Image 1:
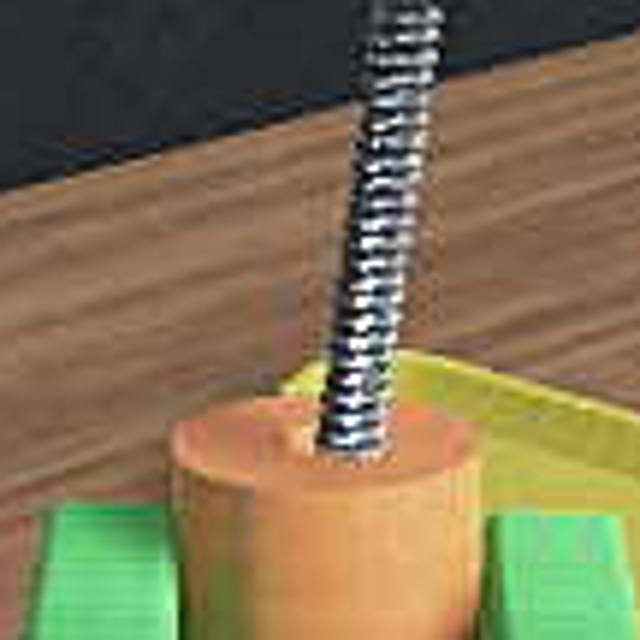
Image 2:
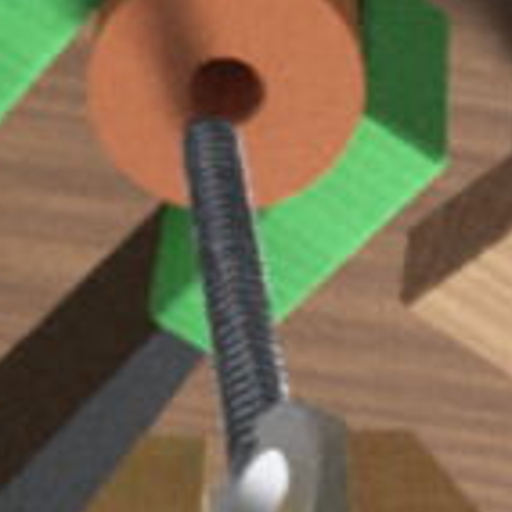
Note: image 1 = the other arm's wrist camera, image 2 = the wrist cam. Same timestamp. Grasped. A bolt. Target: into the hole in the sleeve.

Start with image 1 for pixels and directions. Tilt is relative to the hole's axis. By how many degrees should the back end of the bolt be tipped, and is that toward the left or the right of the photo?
8°, toward the left.
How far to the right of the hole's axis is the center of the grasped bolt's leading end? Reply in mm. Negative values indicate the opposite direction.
+1.2
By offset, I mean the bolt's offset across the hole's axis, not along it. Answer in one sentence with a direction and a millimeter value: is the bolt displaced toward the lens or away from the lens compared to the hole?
It is displaced 3.3 mm toward the lens.
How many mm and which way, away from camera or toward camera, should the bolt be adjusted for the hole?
3.3 mm away from the camera.
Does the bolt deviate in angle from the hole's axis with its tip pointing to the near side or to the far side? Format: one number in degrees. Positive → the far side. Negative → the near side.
+1
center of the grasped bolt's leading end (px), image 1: (346, 451)
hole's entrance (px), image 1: (325, 439)
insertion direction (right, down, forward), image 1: [0.02, 0.95, 0.31]
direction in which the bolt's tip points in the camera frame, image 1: [-0.12, 0.94, 0.33]
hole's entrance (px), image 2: (225, 90)
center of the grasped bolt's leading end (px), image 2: (209, 139)
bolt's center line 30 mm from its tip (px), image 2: (258, 430)
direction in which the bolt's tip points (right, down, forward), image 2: [-0.10, -0.59, 0.80]
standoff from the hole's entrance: 0.4 mm
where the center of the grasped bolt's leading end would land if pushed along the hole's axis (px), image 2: (209, 137)
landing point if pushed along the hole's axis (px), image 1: (346, 457)
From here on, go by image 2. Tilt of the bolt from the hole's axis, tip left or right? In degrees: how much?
left, 6 degrees
